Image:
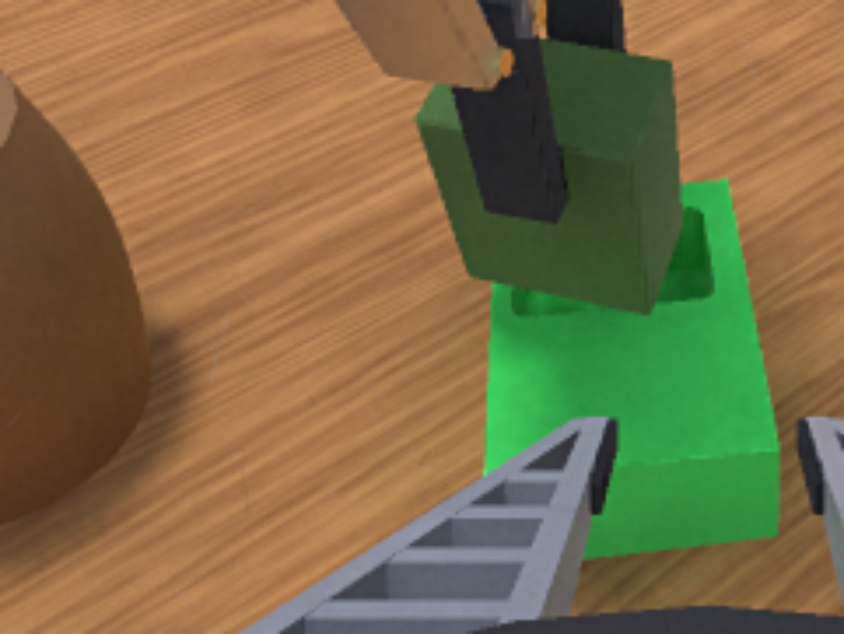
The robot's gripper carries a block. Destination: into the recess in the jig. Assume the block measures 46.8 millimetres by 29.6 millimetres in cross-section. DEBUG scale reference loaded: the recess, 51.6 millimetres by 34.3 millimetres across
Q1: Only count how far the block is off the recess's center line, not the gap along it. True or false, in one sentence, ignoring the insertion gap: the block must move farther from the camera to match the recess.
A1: True, it must move farther from the camera.
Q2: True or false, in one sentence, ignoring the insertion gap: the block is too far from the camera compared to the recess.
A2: False, it is not too far from the camera.
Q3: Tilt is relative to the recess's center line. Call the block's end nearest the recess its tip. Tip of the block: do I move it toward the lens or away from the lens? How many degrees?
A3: Toward the lens, 8.4°
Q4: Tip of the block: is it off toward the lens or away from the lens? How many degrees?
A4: Away from the lens, 8.4°
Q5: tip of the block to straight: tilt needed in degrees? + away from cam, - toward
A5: -8.4°
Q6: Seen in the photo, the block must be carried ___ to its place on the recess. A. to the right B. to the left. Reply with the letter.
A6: A
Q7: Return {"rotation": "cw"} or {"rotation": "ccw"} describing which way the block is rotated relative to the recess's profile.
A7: {"rotation": "cw"}
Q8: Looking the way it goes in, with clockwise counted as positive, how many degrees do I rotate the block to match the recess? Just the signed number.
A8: -21.9
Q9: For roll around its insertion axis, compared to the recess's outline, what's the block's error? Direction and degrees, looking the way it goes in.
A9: Clockwise 21.9°
